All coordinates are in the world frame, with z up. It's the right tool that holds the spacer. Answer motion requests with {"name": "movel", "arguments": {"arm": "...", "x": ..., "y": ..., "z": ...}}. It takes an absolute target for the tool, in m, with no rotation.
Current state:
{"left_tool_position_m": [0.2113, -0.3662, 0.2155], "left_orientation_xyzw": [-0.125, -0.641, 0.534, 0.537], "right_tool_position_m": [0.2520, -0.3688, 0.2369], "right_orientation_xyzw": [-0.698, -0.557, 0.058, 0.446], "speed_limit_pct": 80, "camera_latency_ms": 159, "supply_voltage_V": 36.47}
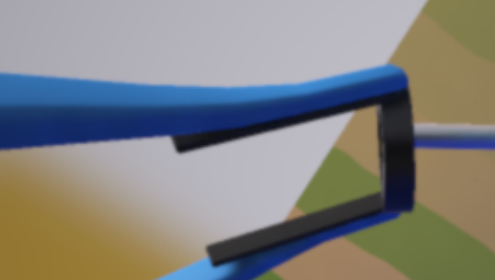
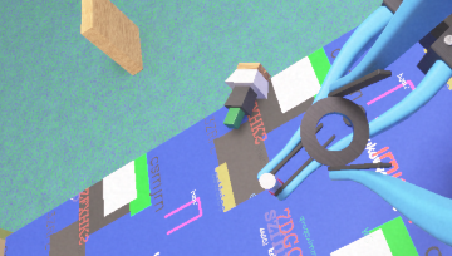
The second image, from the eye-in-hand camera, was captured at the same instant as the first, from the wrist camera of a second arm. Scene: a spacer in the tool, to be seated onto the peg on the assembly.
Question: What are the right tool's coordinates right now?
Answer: [0.2520, -0.3688, 0.2369]

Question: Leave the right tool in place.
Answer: {"name": "movel", "arguments": {"arm": "right", "x": 0.2520, "y": -0.3688, "z": 0.2369}}
